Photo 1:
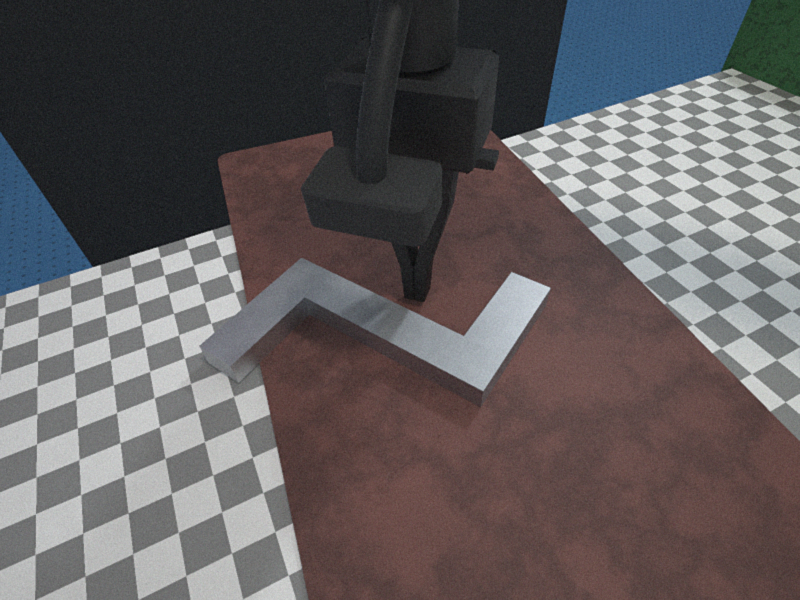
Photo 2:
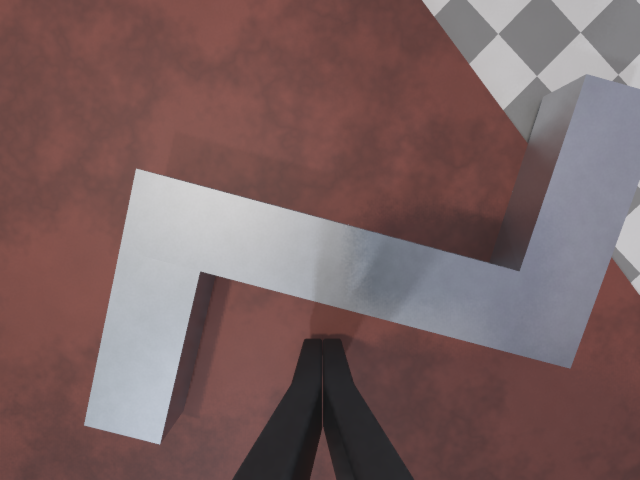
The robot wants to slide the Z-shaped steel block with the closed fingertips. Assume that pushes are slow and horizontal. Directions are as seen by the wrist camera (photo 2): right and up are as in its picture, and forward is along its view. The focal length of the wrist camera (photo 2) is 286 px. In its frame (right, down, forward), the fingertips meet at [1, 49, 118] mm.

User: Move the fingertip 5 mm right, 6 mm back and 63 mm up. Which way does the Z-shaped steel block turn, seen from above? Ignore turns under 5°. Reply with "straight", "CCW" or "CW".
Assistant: CW
